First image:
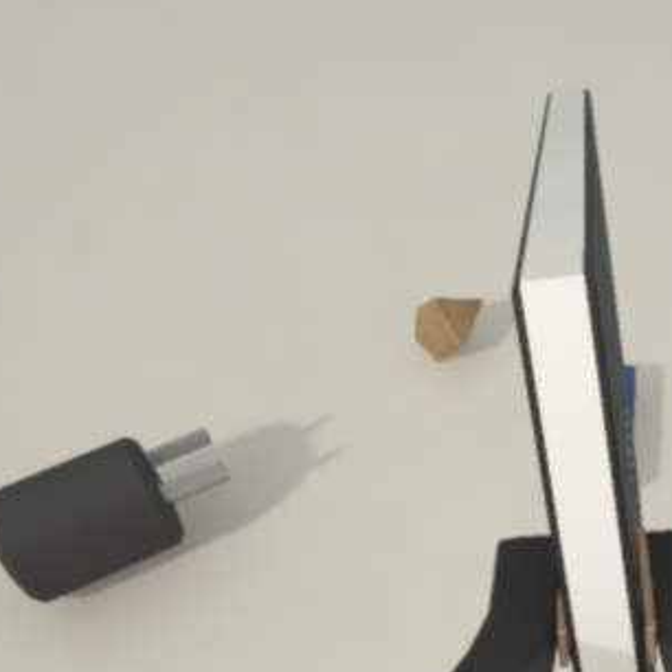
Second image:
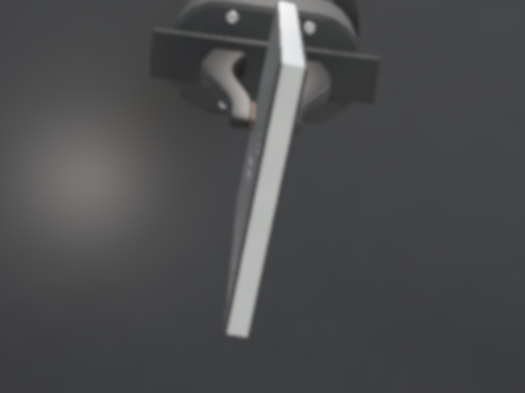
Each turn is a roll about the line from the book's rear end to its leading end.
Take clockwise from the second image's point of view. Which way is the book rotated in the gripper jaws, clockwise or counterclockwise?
Clockwise

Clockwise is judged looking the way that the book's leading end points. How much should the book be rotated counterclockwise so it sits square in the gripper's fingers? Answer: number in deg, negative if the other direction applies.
-5

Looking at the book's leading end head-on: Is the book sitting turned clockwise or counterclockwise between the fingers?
Clockwise

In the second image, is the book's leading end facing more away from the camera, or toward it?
Toward

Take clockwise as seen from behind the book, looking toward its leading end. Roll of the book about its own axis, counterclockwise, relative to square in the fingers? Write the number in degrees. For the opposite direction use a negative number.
5
